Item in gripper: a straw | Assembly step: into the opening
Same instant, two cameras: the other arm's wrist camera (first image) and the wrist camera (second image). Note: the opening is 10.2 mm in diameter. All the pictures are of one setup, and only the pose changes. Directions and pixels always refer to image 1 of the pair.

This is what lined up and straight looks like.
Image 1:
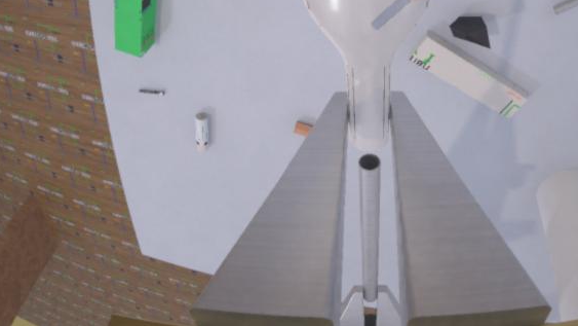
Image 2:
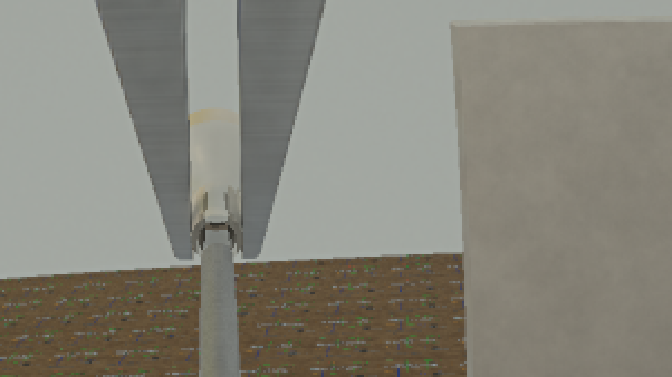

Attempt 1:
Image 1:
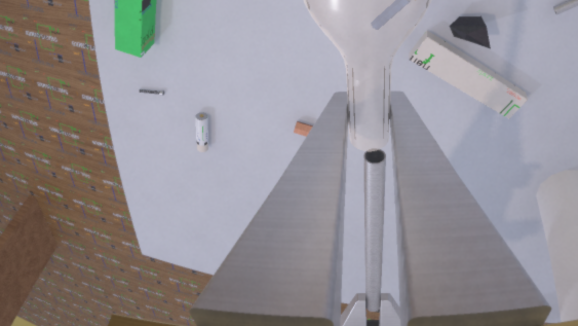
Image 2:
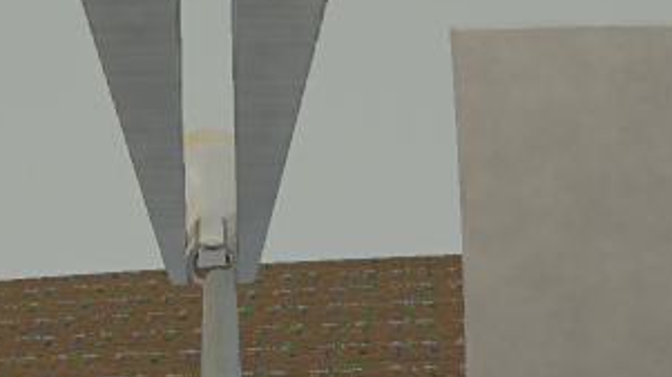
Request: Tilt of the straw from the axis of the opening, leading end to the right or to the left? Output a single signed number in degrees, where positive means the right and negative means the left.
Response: 0

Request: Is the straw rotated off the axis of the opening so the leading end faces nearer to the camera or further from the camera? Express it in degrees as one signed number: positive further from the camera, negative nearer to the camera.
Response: 4

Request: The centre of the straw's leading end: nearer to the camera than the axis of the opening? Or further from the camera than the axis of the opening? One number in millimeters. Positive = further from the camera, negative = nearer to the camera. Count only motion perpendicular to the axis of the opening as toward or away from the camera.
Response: 1
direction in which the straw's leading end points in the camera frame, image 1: [-0.02, -0.82, -0.57]
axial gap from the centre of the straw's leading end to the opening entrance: 12 mm

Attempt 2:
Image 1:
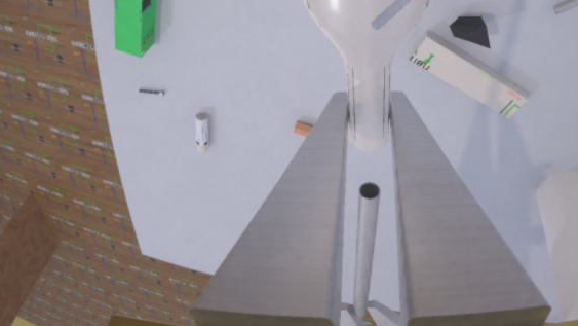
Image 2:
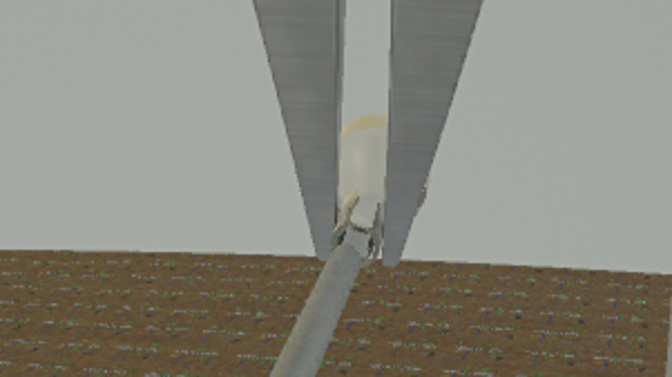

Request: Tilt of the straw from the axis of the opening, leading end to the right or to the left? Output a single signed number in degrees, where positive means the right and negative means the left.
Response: 3

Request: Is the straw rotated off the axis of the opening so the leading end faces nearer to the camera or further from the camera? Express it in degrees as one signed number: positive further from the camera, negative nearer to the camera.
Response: 0

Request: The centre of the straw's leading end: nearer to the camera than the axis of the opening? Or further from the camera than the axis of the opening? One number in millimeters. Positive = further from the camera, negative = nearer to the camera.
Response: -5
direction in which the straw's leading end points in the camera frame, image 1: [0.03, -0.78, -0.62]
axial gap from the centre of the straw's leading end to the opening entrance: 25 mm
